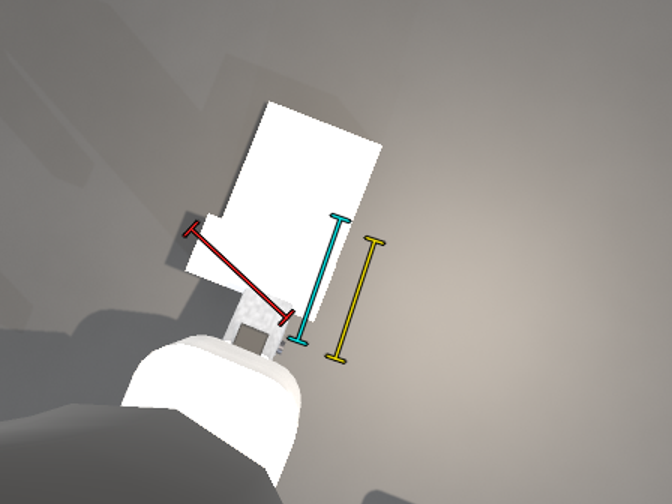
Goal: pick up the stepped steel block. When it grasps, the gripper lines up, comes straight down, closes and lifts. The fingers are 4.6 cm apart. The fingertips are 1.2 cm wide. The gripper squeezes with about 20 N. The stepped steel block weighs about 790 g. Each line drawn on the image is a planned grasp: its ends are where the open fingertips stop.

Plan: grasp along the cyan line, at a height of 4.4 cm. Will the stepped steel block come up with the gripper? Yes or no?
Yes
